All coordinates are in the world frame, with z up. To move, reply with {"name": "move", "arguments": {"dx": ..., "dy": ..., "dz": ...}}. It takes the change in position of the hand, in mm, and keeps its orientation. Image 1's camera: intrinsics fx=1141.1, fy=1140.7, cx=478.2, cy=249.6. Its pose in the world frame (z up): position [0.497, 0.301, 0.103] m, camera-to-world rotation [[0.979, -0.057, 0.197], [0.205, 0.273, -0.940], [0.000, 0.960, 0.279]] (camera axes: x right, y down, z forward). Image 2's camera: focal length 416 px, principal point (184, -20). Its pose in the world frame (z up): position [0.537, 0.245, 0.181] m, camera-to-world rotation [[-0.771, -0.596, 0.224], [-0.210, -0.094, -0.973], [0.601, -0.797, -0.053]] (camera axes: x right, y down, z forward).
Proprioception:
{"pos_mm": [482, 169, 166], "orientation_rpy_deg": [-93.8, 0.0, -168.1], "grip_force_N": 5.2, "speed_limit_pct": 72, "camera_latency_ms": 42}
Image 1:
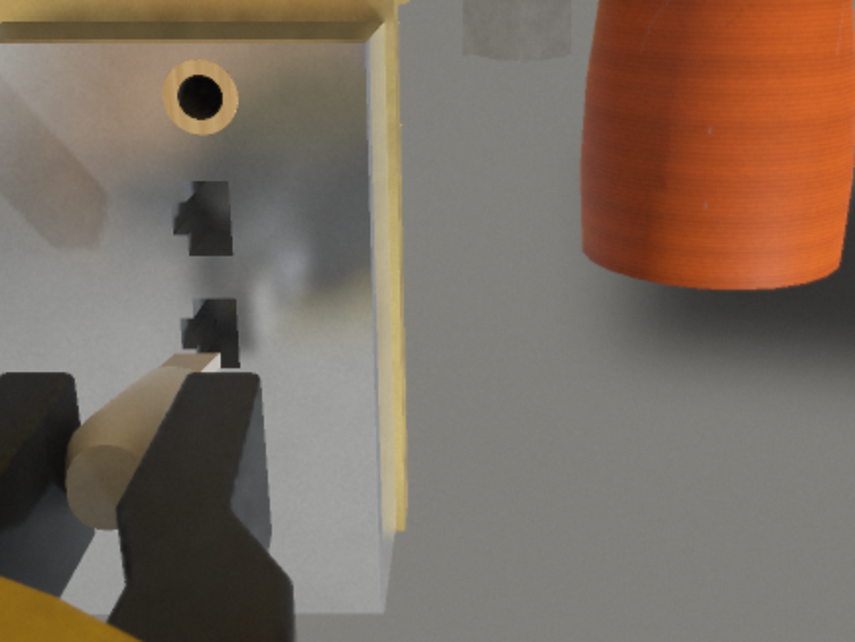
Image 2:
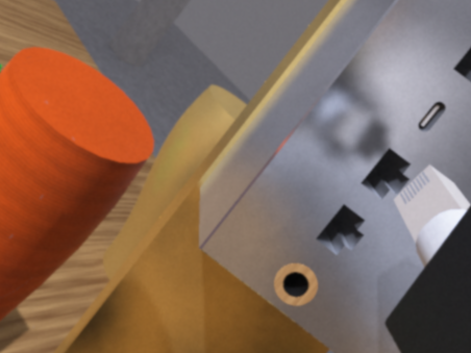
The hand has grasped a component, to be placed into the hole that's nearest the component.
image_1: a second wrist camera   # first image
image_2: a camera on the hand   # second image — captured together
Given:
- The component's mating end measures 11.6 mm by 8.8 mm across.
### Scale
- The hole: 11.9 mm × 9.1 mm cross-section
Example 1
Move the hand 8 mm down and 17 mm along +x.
{"name": "move", "arguments": {"dx": 17, "dy": 0, "dz": -8}}
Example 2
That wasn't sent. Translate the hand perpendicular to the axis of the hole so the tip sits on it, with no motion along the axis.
{"name": "move", "arguments": {"dx": 0, "dy": 0, "dz": -4}}
